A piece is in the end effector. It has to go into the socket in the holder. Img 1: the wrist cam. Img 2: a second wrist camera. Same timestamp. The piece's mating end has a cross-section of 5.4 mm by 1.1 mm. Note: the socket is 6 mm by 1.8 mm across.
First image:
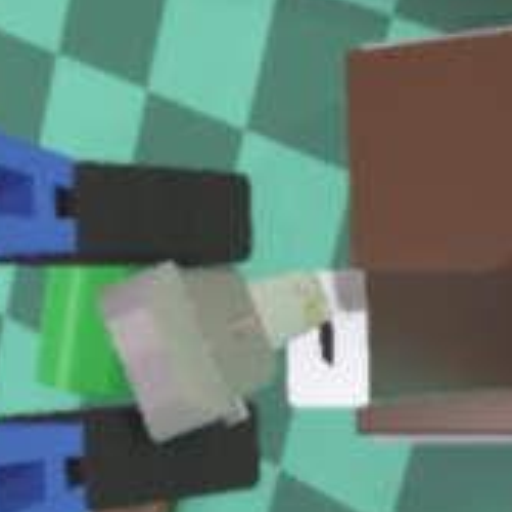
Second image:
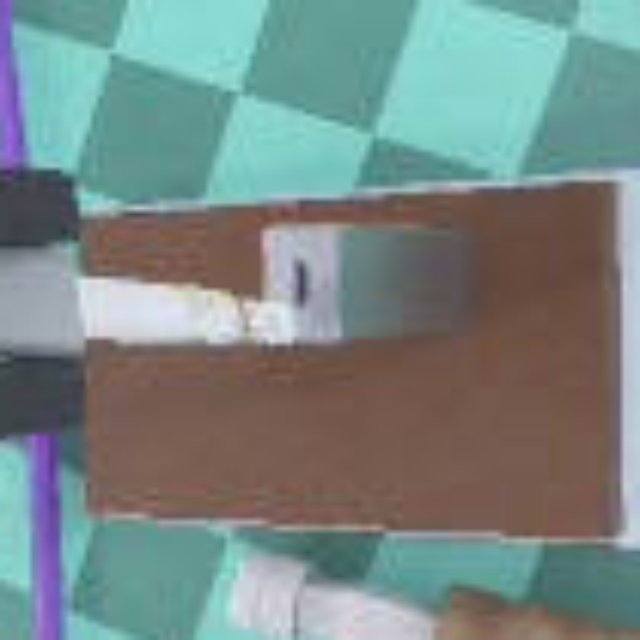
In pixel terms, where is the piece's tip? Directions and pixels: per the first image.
(321, 295)

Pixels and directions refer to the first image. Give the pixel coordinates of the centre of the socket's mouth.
(326, 338)

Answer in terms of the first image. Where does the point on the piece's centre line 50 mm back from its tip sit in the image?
(185, 344)

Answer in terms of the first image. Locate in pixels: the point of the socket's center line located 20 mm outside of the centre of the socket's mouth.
(220, 342)

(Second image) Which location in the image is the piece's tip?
(290, 322)

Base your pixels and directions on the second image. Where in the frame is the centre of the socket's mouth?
(301, 284)

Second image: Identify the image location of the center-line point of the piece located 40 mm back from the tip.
(22, 302)

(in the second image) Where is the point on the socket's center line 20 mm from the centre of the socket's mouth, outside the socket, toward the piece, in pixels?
(221, 286)

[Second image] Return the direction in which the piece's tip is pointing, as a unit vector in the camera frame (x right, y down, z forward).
[0.80, 0.02, 0.60]

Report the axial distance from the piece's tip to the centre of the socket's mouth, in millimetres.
2 mm

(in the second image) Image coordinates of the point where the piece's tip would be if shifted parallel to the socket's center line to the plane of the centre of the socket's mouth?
(297, 321)

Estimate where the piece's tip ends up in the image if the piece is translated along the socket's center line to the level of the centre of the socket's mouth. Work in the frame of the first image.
(330, 295)

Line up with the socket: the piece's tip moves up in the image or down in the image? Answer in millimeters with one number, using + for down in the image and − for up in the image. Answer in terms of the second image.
-5

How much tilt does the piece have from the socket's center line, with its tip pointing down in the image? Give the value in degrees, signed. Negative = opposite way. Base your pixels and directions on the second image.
5.3

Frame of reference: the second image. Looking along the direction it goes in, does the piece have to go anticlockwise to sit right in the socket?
No

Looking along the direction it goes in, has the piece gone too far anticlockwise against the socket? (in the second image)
Yes

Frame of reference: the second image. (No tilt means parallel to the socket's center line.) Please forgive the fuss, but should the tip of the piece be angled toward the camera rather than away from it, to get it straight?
No

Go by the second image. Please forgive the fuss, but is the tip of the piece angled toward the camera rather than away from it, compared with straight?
Yes
